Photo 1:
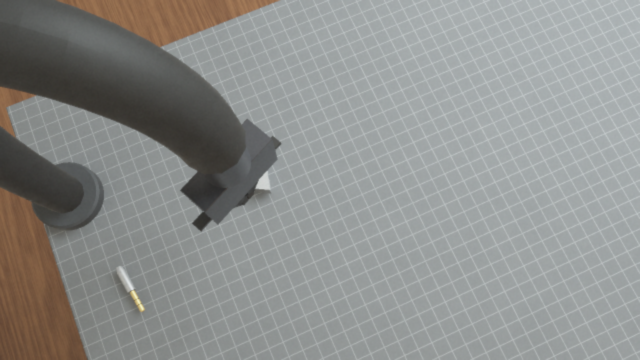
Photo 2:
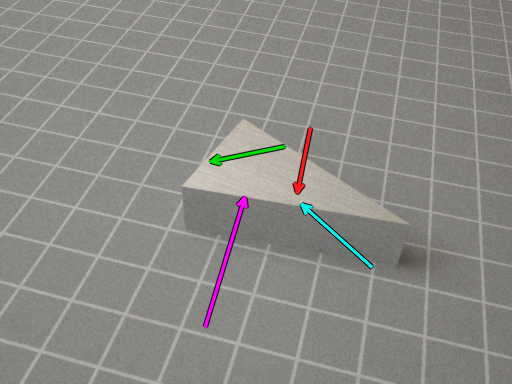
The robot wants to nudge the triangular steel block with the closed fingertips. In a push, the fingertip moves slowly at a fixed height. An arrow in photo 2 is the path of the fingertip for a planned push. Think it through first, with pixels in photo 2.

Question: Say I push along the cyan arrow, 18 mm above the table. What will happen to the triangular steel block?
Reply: Center of mass: (273, 195)
Path: (371, 266) to (302, 204)
Looking along the push, its line passes 1 mm right of the center of mass.
The fingertip meets that side 49° from head-on, so it slides along it, and the force ends up right of the center of mass.
That turns it counterclockwise.
Answer: It slides, and turns counterclockwise by about 20° (seen from above).
